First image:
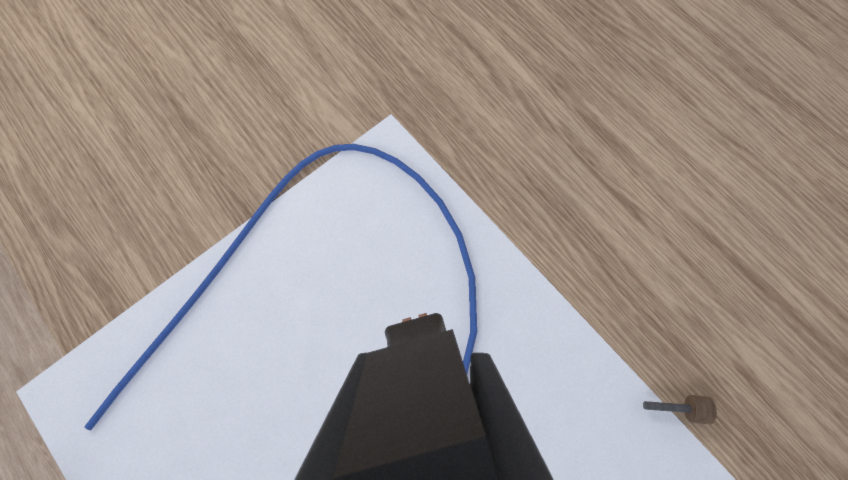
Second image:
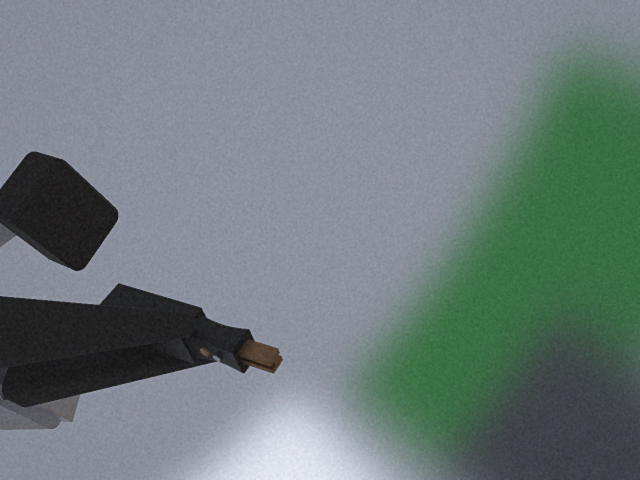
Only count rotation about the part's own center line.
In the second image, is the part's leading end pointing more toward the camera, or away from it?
Toward
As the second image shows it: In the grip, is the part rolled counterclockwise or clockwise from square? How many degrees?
Clockwise, 15 deg
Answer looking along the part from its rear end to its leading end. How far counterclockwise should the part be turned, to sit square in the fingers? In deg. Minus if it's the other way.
-15
